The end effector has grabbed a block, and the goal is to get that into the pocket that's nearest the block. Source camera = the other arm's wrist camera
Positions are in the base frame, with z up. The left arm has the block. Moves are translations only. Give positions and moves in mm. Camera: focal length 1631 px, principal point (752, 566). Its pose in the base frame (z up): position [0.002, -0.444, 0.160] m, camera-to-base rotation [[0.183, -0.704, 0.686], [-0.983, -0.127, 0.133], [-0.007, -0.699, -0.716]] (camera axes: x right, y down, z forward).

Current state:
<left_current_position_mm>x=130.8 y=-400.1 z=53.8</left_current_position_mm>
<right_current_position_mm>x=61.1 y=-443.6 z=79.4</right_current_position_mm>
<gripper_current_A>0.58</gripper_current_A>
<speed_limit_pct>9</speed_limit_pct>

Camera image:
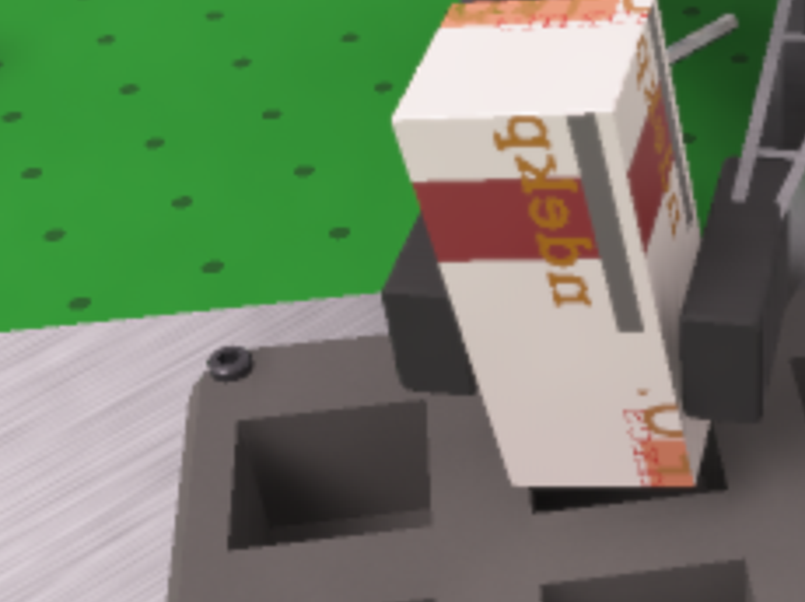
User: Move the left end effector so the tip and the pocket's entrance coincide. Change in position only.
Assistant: x=2.3 y=1.0 z=-4.4
